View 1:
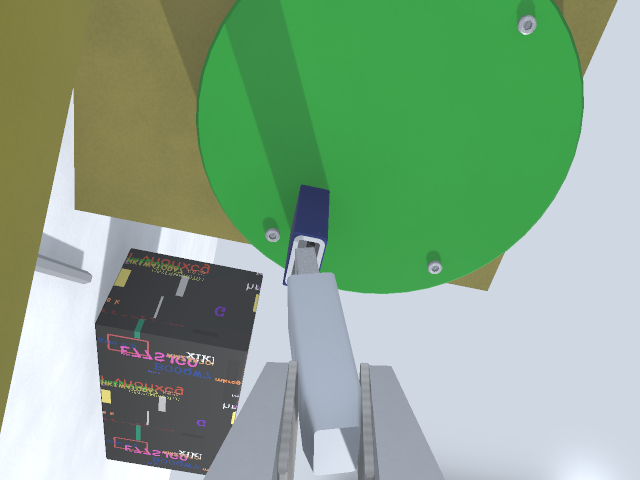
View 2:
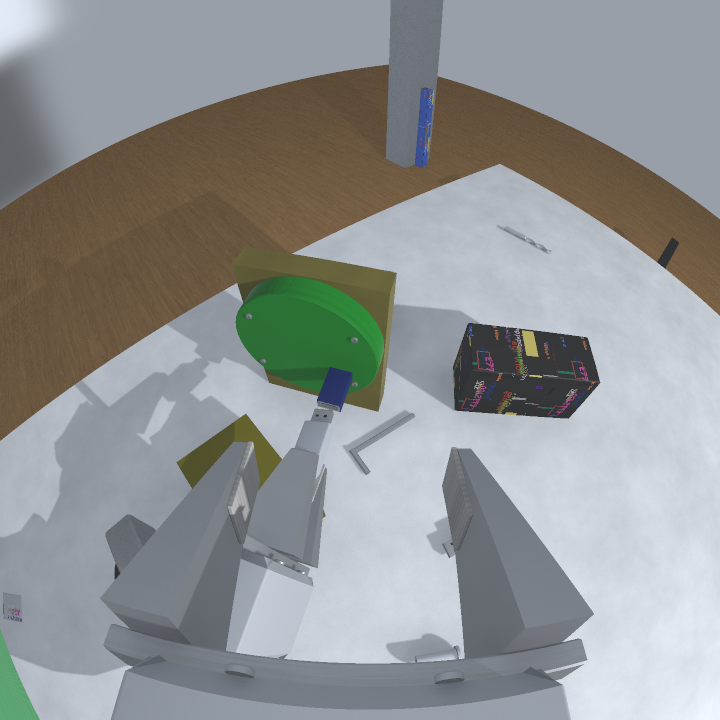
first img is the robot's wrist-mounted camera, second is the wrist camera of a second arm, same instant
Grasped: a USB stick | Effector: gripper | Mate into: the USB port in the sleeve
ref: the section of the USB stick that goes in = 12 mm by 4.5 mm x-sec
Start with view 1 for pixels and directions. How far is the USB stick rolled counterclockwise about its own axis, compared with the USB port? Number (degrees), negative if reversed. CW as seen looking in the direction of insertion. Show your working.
Across its tip, its midline runs from [295, 268] to [314, 266]
Matched to the USB port, that would run from [295, 266] to [313, 268]
So it's rolled about 11° counterclockwise
Final answer: +11
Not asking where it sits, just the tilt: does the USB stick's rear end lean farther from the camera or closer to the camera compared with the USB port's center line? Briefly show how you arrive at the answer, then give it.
If it were straight, the USB stick would be seen about 33° from end-on
It's seen about 39° from end-on
Its rear end leans 39 - 33 = 6° farther from the camera, so its tip points closer to the camera
Final answer: Farther
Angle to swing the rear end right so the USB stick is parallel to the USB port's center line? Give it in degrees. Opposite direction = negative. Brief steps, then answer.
Tip at [304, 267]
30 mm back along its center line: [321, 364]
If it were straight, that would be at [296, 353]
The difference has a component of 26.4 px right
At about 5.2 px/mm, that's 26.4 / 5.2 = 5.1 mm
Its rear end leans asin(5.1 / 30) = 10° that way, so its tip points left
Final answer: -10
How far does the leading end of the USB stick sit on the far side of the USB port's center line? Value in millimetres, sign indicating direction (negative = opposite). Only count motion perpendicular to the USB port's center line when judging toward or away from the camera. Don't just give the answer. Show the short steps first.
View 1: tip at [304, 267], USB port at [304, 263]
View 2: tip at [324, 411], USB port at [328, 406]
Let g be the gap along the axis, d the offset away from view 1's camera, and s the offset to the right in view 1
s ≈ 0.1 mm
In view 1 it looks 1.0 mm out along the axis: 0.54 g + 0.84 d = 1.0
In view 2 it looks 3.8 mm out along the axis: 0.9 g - 0.15 d - 0.42 s = 3.8
Solving: g = 4.0 mm, d = -1.4 mm
Final answer: -1.4
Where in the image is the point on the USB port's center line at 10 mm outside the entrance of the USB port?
[302, 287]
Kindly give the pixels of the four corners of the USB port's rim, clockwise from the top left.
[299, 239], [320, 243], [309, 286], [289, 282]
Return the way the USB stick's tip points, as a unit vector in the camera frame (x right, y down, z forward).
[-0.13, -0.60, 0.79]
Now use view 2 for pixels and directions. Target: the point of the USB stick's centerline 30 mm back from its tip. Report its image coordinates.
[310, 449]
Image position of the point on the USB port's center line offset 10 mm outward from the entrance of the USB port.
[323, 419]
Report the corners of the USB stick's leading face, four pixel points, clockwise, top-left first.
[314, 408], [332, 409], [334, 414], [316, 412]
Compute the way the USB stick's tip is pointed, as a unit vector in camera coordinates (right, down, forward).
[0.23, -0.69, 0.69]
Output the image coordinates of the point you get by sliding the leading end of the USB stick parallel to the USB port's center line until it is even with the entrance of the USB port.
[326, 405]
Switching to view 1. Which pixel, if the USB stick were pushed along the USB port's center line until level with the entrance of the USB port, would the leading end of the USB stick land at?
[305, 258]
